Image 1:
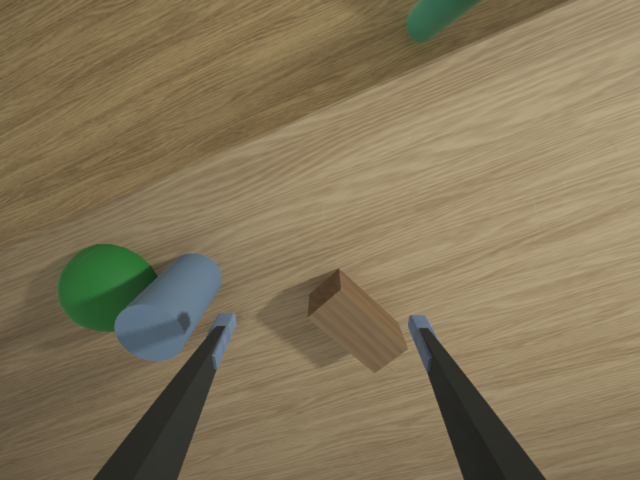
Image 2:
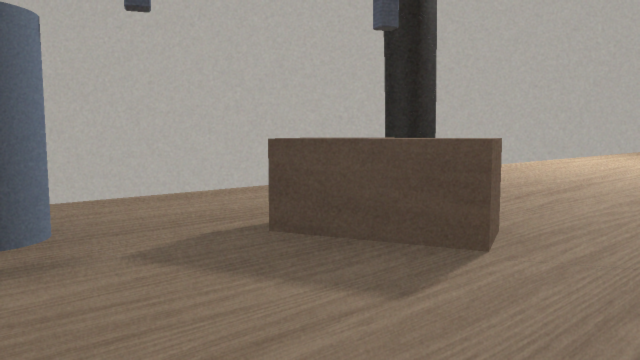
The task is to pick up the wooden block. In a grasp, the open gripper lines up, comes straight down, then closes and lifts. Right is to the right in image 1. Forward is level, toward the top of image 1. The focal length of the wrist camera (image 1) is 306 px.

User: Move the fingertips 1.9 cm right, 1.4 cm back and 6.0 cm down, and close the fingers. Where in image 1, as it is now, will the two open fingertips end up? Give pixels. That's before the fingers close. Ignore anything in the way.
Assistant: (286, 285) and (411, 287)

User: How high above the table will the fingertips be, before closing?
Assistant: 1.8 cm

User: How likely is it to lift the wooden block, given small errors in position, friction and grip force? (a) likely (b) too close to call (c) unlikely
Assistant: c
